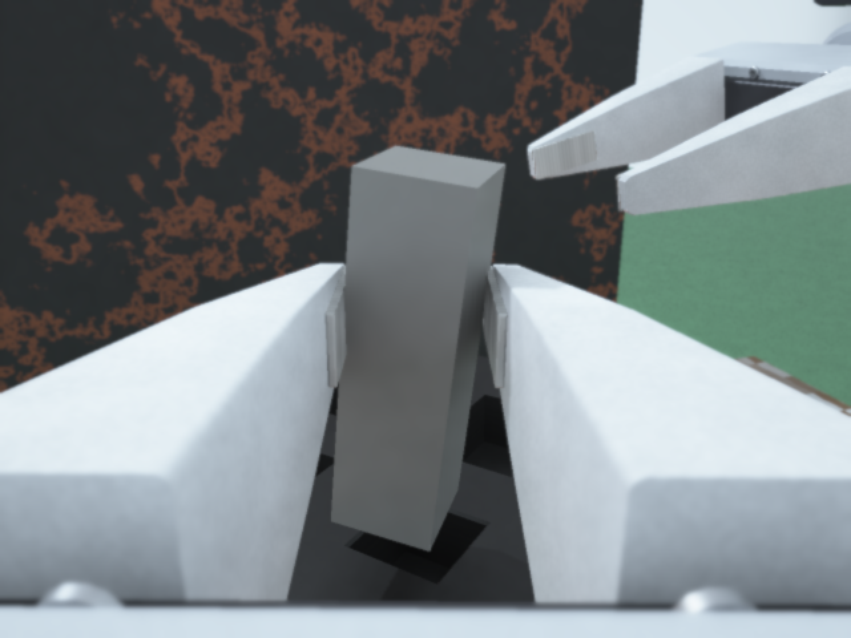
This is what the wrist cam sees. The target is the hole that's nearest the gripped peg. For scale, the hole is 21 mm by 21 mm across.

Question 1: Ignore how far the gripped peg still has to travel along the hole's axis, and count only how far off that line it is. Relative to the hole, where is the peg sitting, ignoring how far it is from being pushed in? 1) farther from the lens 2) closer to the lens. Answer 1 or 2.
2
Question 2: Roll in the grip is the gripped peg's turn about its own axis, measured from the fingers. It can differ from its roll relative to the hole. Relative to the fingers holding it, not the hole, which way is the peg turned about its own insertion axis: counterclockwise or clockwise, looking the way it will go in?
Clockwise
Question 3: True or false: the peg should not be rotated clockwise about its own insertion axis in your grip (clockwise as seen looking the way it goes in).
True
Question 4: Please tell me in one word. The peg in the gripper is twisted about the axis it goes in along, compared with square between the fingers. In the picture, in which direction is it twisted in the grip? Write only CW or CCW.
CW
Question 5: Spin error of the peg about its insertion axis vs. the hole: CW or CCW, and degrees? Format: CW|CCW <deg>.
CCW 14
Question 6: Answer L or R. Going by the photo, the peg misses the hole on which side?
L
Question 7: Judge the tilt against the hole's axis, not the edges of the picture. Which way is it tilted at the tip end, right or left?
left
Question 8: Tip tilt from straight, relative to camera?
4° away from the camera.
